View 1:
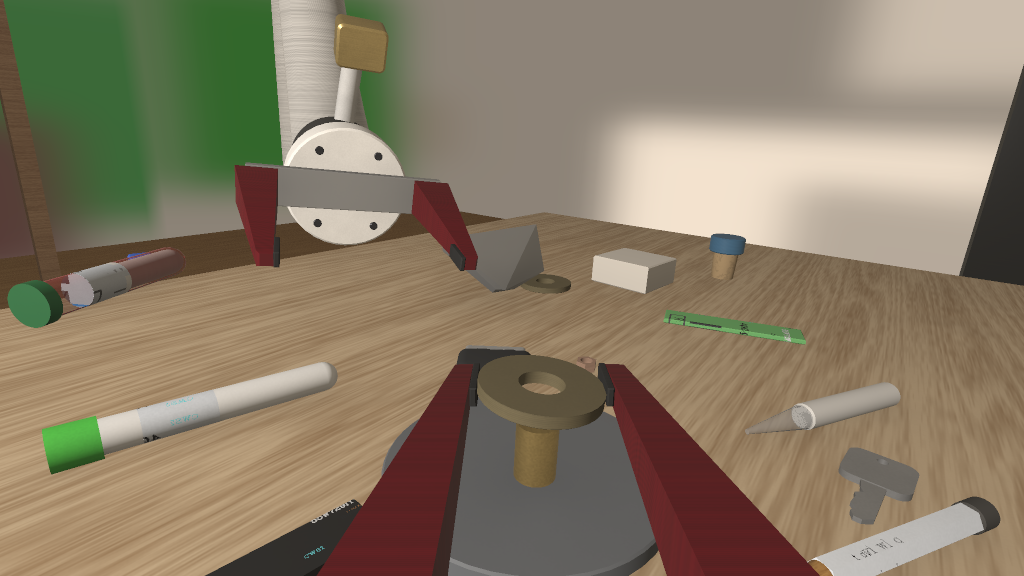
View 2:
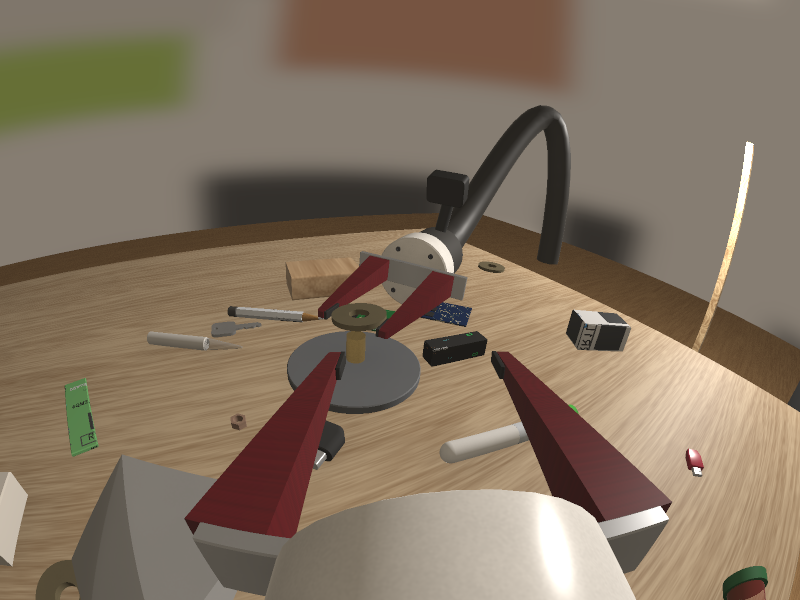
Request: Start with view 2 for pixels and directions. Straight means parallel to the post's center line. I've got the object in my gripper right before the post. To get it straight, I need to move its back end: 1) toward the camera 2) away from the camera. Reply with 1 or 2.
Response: 1
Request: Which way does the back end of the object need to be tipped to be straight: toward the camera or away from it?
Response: The back end needs to be tipped toward the camera.
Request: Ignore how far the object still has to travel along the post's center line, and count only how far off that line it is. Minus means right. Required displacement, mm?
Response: 2.1 mm
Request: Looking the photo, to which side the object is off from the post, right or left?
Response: Right
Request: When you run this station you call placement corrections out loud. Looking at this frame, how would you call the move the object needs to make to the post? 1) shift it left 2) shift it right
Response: 1
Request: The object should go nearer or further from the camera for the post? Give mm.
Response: Nearer, 3.4 mm.
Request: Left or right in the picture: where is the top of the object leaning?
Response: Left
